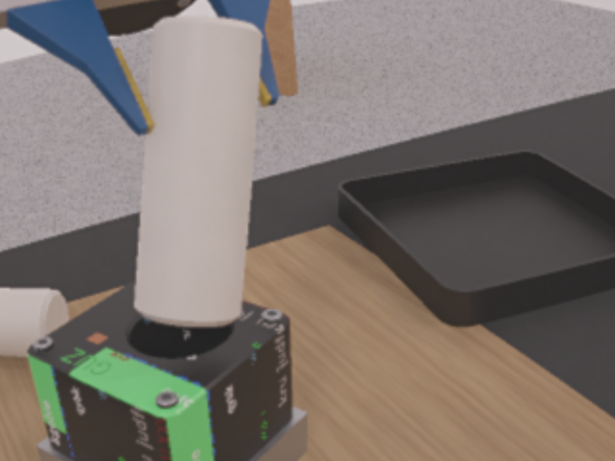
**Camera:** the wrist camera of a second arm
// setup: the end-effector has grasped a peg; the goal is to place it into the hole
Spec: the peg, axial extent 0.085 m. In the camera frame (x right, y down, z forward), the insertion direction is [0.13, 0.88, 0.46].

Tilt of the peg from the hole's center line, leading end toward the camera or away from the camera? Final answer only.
Toward
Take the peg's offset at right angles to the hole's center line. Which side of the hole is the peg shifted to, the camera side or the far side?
The camera side, 18.4 mm.
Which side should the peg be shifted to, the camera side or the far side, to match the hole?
The far side, 18.4 mm.
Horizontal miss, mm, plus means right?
2.7 mm
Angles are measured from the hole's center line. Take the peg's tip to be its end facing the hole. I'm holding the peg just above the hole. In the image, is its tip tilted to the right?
No
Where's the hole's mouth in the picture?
[179, 327]
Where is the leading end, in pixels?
[187, 315]
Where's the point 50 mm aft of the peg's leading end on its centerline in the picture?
[199, 144]
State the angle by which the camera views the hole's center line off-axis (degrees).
58°
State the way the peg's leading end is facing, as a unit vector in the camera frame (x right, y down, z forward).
[-0.07, 0.98, 0.17]
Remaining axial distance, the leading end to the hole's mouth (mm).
15.2 mm
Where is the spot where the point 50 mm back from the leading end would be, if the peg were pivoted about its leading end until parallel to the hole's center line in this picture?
[167, 155]
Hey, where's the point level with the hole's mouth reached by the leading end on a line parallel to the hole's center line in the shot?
[192, 358]
